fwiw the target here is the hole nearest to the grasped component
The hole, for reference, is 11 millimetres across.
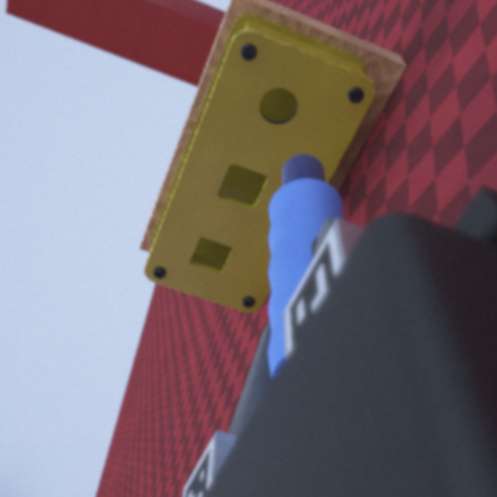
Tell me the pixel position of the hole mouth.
[278, 106]

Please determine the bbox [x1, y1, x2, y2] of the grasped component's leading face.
[282, 153, 322, 189]

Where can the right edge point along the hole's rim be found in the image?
[297, 104]

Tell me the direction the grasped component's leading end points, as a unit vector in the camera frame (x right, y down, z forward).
[0.05, -0.57, 0.82]

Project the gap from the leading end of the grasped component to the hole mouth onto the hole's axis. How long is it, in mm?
28 mm

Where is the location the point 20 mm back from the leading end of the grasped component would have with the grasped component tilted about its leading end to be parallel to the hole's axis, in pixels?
[307, 211]

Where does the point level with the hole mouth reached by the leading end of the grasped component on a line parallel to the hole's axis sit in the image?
[297, 128]

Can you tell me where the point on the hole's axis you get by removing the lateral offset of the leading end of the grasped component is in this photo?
[281, 147]

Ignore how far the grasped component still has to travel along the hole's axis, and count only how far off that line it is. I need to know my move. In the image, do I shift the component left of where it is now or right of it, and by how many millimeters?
Left of it, 5 mm

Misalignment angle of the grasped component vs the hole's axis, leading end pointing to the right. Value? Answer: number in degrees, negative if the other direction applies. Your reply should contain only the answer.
1.2

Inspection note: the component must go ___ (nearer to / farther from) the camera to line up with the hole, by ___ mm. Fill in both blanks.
Nearer to, 8 mm

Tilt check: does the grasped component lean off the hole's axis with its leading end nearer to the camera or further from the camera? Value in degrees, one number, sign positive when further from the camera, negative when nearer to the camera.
-2.1

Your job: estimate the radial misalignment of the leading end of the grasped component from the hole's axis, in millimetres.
9
